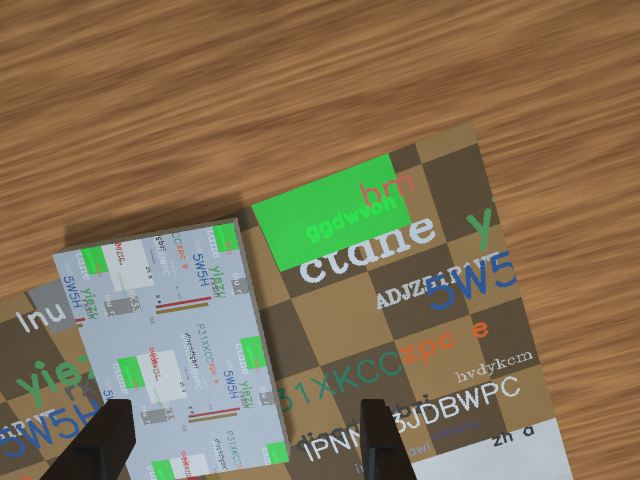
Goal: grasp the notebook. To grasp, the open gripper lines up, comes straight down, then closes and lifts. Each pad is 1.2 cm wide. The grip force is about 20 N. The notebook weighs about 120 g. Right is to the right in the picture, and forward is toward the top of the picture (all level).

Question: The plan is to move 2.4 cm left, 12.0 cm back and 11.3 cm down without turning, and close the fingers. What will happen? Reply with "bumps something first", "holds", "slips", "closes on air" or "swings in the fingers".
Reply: bumps something first

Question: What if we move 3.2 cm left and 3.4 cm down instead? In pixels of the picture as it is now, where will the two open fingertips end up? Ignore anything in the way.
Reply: (76, 358) and (258, 358)

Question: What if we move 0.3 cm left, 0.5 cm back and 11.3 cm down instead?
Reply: (210, 286) and (334, 286)

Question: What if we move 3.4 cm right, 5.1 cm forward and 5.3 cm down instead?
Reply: (269, 201) and (445, 202)

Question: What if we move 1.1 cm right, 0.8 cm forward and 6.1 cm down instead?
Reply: (215, 306) and (373, 306)

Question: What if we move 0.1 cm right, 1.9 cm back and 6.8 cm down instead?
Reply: (200, 356) and (348, 356)

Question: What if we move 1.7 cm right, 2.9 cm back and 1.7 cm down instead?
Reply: (215, 461) and (405, 461)

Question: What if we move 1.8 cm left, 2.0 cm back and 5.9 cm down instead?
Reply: (148, 369) and (302, 369)
